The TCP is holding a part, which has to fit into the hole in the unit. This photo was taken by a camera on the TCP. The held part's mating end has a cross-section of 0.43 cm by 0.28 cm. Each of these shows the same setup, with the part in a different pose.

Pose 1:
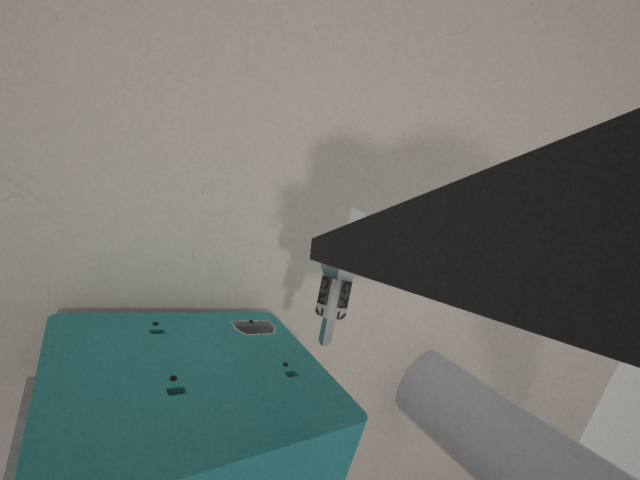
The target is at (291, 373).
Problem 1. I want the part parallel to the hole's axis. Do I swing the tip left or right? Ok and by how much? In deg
6 degrees left

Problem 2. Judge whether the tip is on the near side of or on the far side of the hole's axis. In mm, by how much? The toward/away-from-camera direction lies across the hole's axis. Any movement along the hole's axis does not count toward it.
7 mm to the far side

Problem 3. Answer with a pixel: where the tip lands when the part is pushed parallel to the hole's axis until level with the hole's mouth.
(315, 370)

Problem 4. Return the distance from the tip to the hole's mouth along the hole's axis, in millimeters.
10

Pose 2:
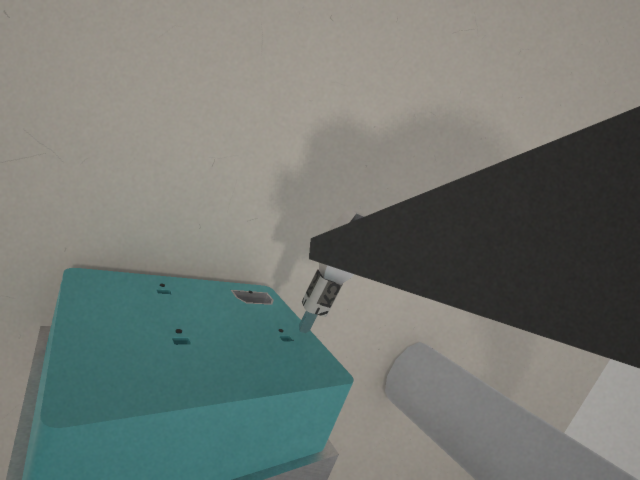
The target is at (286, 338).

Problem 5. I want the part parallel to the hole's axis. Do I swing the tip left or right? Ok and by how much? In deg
5 degrees right

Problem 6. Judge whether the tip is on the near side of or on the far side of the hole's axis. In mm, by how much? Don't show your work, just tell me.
5 mm to the far side

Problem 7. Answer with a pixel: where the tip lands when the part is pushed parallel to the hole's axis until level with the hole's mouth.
(300, 337)

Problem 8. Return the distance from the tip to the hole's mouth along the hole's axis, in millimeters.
3

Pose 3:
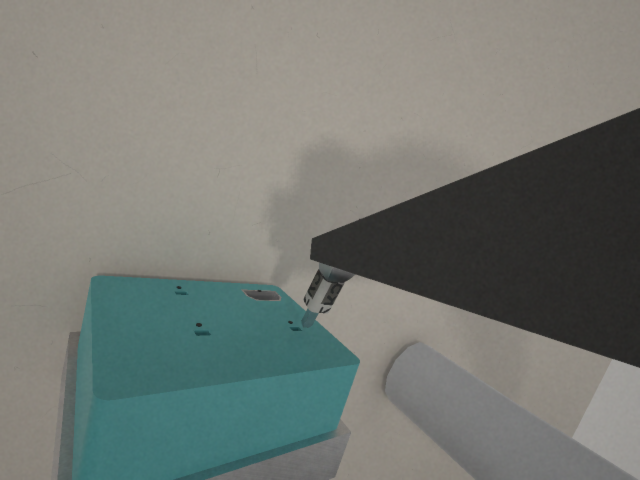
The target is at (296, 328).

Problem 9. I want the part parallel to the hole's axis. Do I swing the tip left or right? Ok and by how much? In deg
9 degrees right

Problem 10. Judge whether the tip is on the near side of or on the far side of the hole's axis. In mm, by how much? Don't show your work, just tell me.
1 mm to the near side

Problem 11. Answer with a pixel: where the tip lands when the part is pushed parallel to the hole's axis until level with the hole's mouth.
(303, 332)

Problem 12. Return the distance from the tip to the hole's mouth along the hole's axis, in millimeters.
3

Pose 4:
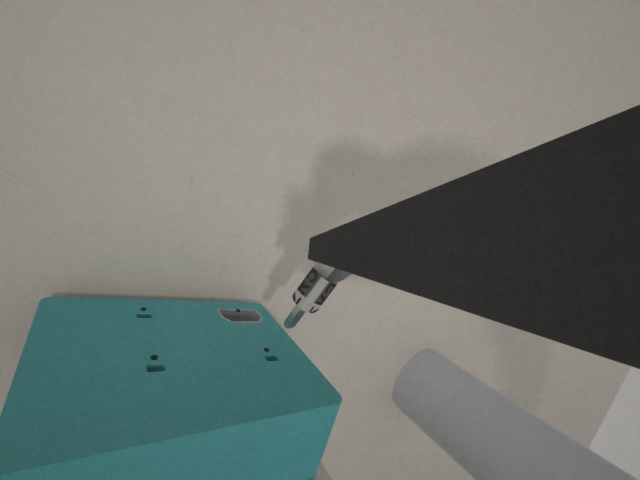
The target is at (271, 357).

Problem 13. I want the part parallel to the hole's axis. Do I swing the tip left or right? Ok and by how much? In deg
19 degrees right

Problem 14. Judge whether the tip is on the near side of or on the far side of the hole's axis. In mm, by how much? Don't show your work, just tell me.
7 mm to the far side

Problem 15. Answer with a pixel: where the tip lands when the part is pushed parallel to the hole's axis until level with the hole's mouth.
(280, 349)

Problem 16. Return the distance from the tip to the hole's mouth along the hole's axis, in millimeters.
10

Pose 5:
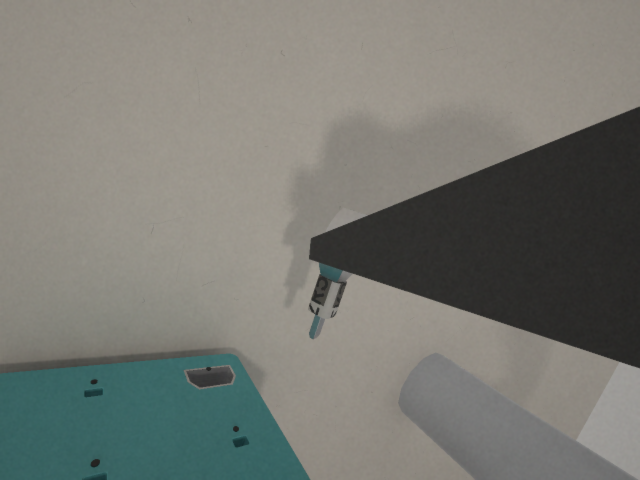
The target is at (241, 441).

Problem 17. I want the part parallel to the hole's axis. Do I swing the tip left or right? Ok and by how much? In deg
0 degrees

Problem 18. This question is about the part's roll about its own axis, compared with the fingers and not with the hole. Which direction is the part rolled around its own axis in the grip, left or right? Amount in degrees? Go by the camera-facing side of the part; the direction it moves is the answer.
21 degrees right

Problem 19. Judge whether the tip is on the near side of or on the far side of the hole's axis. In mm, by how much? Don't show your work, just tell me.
27 mm to the far side

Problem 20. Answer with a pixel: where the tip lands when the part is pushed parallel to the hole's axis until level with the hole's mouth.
(292, 399)

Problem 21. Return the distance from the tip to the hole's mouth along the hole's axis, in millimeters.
28

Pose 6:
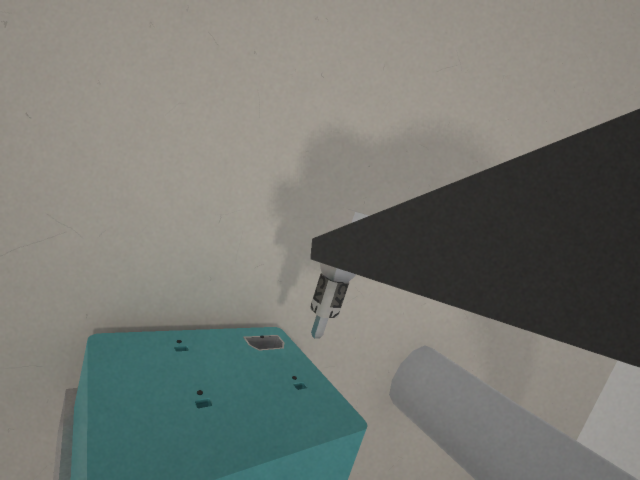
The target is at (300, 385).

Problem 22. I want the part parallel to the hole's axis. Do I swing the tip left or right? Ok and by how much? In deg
0 degrees

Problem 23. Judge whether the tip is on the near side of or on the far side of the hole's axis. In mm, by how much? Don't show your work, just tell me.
0 mm

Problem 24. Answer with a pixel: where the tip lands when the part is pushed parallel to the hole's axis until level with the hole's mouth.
(300, 385)

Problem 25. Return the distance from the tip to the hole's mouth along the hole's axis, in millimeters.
21

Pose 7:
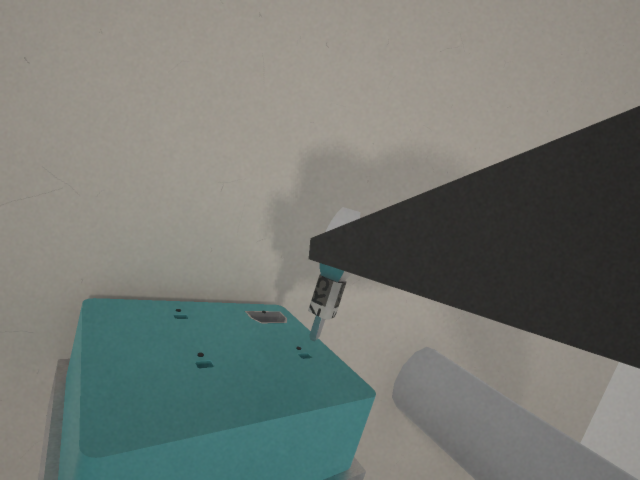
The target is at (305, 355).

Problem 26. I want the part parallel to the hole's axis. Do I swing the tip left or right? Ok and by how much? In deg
0 degrees

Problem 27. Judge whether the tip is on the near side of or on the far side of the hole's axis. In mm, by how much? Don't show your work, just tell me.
0 mm

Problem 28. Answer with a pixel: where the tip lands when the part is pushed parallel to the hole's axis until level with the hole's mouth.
(308, 356)

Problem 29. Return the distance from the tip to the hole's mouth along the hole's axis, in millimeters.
7

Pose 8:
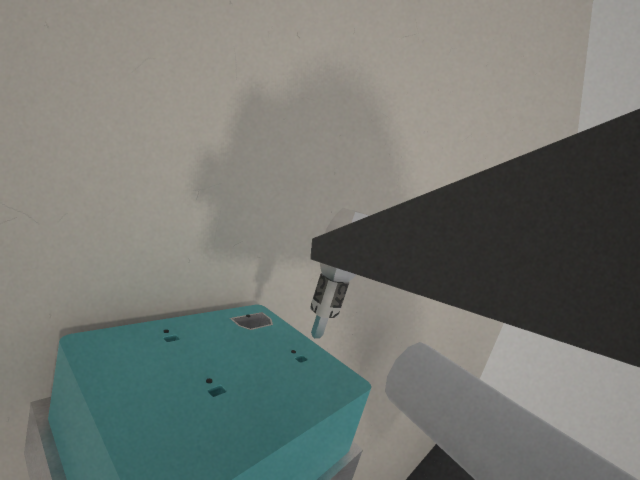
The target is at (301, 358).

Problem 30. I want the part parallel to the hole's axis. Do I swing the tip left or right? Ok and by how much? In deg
1 degree right

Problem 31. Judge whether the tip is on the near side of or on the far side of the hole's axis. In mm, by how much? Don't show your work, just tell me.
2 mm to the near side

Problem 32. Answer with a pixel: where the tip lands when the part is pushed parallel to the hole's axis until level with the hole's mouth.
(307, 363)

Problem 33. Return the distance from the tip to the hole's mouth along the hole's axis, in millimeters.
12
